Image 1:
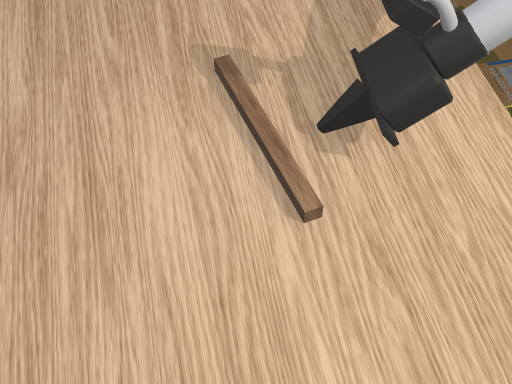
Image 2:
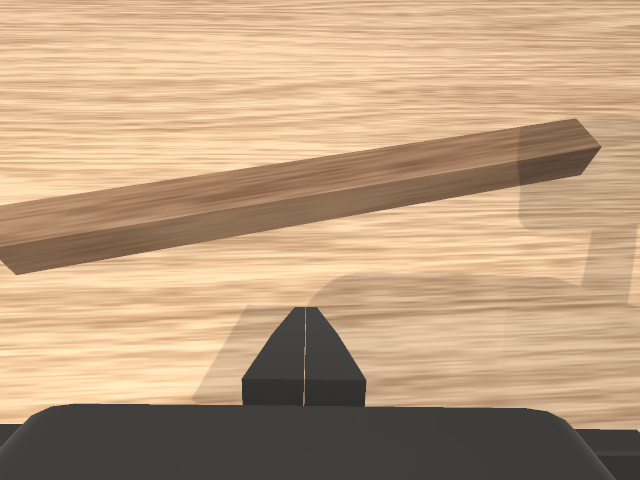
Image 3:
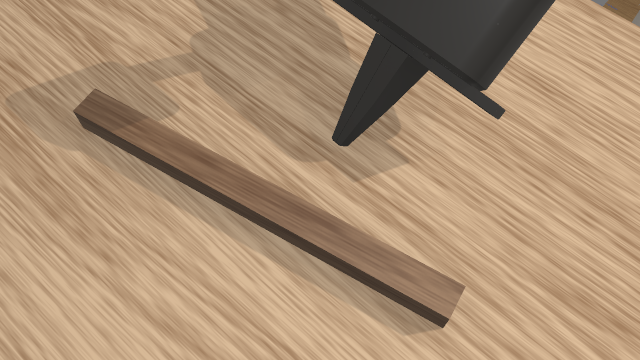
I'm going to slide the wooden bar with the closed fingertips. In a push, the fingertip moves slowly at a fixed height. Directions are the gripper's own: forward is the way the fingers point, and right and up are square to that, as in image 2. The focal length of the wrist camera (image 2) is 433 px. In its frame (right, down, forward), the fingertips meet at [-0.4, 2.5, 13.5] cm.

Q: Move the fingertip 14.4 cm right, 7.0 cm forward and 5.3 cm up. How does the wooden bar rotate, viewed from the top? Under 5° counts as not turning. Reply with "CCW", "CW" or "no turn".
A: no turn

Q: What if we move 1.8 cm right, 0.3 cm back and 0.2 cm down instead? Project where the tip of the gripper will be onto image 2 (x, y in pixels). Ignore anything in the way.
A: [364, 332]

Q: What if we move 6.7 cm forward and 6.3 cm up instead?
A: [309, 107]
